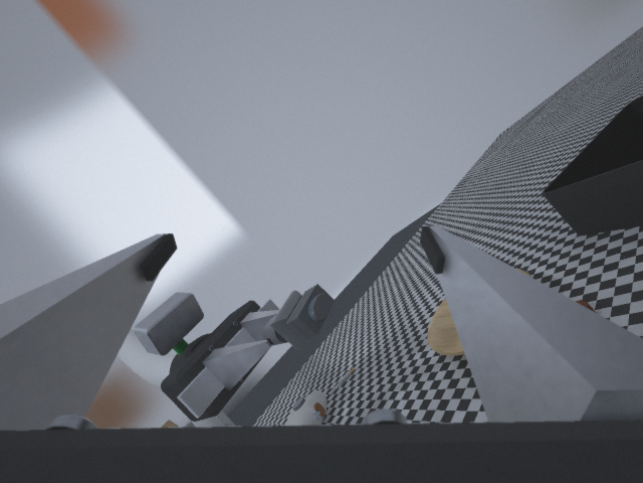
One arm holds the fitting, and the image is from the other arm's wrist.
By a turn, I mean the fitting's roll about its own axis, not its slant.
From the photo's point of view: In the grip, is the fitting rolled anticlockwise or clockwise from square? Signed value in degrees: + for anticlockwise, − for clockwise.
7
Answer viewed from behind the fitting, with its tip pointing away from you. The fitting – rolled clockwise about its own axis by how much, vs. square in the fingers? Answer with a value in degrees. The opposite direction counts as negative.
7
